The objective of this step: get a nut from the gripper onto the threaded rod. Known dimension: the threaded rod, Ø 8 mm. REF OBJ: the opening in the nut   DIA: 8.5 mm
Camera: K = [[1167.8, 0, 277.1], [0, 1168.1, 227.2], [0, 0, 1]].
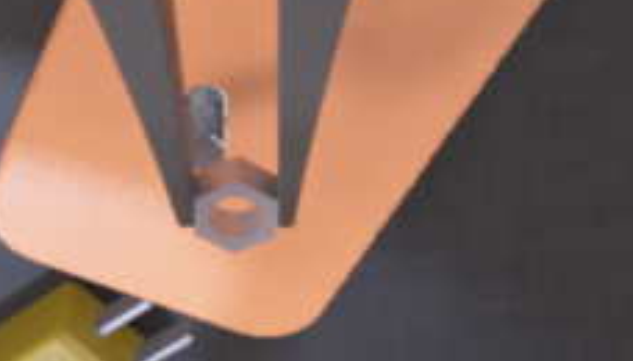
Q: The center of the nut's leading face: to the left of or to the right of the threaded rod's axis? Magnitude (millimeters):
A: 6.1 mm right
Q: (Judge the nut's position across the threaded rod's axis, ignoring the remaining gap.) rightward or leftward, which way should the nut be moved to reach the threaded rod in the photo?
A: leftward
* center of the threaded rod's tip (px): [201, 153]
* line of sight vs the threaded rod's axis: 36°
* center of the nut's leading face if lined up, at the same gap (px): [198, 181]
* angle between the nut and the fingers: 68°
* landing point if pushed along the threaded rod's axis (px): [238, 162]
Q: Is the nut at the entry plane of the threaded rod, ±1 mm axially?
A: no
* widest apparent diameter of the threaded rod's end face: 47 px
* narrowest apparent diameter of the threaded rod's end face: 38 px
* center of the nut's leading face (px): [236, 191]
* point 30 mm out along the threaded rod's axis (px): [190, 274]
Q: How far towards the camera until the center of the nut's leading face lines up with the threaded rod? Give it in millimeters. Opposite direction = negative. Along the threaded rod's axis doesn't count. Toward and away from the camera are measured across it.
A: +1.3
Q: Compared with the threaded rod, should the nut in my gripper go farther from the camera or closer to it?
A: It should go closer to the camera.
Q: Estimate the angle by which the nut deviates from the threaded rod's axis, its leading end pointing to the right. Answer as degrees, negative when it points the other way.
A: 0
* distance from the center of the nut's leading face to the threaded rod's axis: 6.2 mm
